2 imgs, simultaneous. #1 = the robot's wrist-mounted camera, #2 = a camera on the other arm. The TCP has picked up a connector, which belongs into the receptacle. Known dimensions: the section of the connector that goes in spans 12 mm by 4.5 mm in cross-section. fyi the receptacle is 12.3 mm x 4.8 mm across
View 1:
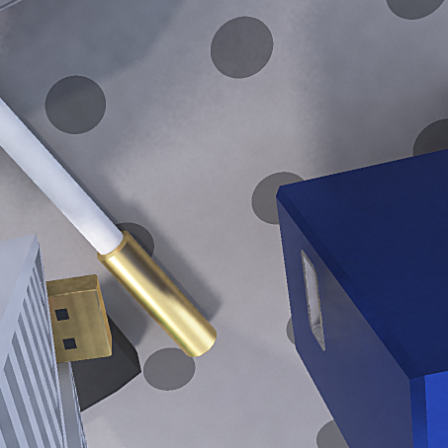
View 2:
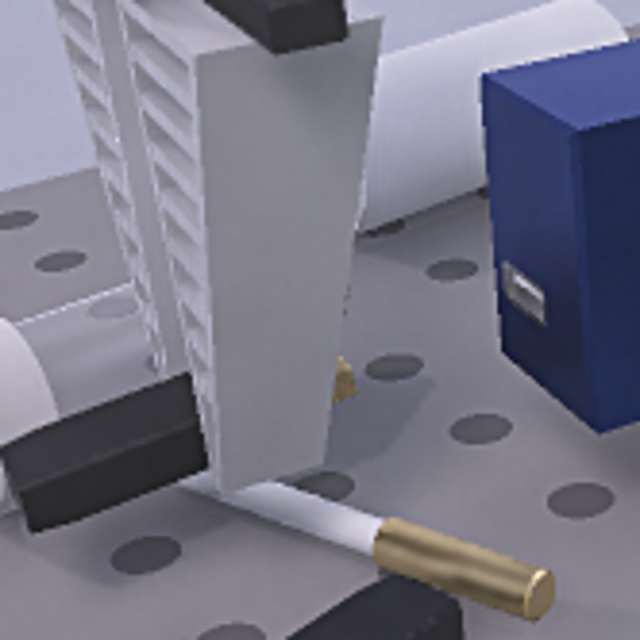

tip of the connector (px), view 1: (104, 315)
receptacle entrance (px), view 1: (313, 300)
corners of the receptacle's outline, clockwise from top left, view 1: (303, 254), (315, 271), (323, 345), (311, 326)
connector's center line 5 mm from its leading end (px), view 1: (71, 319)
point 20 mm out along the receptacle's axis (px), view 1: (173, 329)
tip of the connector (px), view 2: (339, 364)
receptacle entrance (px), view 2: (524, 293)
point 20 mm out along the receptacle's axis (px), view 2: (401, 327)
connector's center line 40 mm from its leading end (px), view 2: (70, 468)
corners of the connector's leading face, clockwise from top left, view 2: (321, 335), (351, 367), (357, 394), (327, 361)
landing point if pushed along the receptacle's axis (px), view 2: (519, 313)
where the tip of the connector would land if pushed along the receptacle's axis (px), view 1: (302, 273)
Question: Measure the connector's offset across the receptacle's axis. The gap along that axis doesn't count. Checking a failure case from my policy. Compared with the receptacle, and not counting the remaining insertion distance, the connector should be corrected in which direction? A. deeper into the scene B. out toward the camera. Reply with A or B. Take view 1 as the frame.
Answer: B
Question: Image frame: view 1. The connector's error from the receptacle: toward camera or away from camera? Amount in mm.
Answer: Away from camera, 2.2 mm.
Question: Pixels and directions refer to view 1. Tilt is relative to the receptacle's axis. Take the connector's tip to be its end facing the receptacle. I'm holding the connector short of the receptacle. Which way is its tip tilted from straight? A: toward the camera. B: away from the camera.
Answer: A
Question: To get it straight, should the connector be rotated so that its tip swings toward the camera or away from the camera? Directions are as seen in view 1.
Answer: Away from the camera
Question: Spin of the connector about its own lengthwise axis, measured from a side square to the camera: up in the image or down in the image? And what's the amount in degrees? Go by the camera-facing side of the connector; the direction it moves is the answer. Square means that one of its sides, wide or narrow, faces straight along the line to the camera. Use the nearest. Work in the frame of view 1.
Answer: down, 34°
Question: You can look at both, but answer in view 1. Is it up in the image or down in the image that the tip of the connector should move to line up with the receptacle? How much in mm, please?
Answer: down, 4.0 mm
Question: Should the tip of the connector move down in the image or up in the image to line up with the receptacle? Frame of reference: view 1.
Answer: down
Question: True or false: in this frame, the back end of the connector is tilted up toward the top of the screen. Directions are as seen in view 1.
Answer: True
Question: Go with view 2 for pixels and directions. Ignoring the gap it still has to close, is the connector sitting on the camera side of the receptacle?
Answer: No
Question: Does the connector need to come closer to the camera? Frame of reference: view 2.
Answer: Yes.
